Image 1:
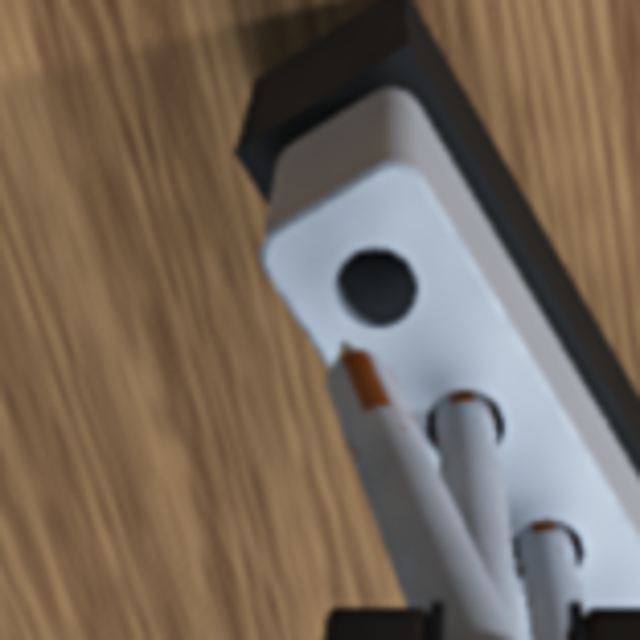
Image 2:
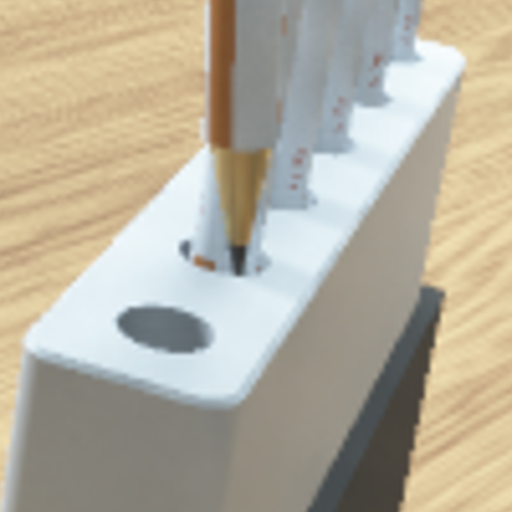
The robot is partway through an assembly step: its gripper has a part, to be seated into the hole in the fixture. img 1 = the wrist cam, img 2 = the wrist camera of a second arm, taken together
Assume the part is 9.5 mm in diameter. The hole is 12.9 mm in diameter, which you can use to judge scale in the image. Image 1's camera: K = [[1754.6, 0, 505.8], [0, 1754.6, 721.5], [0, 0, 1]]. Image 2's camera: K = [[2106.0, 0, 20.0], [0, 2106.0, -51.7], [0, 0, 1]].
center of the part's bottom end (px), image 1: [343, 344]
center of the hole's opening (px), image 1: [376, 288]
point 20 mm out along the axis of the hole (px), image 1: [376, 332]
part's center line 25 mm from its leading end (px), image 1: [365, 398]
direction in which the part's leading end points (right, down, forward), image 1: [-0.21, -0.48, 0.85]
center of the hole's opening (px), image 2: [165, 328]
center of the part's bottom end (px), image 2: [237, 274]
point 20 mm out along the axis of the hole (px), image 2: [189, 184]
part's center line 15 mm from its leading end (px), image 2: [240, 160]
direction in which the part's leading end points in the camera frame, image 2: [0.00, 0.98, 0.20]
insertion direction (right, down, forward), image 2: [-0.13, 0.95, 0.28]
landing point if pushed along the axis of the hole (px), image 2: [226, 337]
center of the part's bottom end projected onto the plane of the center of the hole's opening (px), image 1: [344, 325]

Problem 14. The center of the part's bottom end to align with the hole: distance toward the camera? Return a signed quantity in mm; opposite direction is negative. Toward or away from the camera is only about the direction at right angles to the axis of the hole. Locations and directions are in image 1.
6.2

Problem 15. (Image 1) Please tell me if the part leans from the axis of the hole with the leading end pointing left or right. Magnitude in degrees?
8.1° left

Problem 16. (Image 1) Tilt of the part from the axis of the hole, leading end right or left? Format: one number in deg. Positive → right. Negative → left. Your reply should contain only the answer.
-8.1

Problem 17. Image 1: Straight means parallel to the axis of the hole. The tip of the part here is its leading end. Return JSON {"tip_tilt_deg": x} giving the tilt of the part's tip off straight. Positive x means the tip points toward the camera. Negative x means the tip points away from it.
{"tip_tilt_deg": -3.0}

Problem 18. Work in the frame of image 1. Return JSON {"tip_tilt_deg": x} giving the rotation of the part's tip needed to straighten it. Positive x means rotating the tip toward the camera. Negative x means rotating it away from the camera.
{"tip_tilt_deg": 3.0}
